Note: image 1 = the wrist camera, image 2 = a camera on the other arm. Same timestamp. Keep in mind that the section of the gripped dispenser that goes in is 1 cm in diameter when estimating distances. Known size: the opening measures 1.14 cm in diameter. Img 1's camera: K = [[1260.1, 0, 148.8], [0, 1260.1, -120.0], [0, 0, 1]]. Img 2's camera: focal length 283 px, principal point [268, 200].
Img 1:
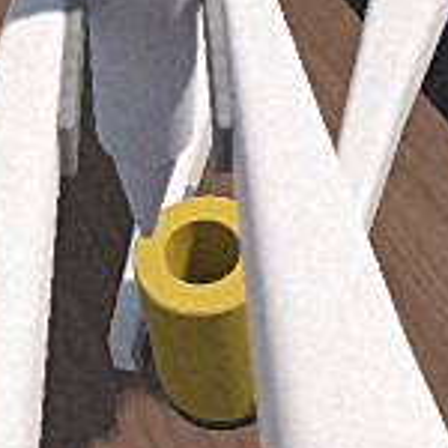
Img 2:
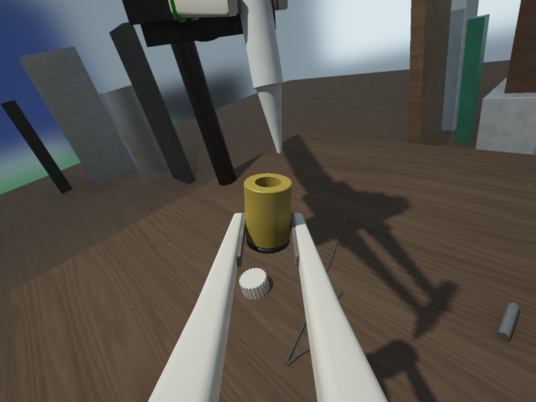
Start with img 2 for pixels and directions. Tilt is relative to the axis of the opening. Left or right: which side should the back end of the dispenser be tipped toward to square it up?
Right

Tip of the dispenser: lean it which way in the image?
Left

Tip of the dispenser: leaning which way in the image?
Right

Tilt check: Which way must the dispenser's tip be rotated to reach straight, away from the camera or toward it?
The tip must be rotated 8° away from the camera.

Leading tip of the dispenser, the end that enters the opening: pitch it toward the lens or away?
Away

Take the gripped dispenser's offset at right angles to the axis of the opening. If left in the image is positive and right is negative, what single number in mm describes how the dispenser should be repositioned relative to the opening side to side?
+5 mm

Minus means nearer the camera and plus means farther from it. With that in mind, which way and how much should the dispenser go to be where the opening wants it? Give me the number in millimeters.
-6 mm
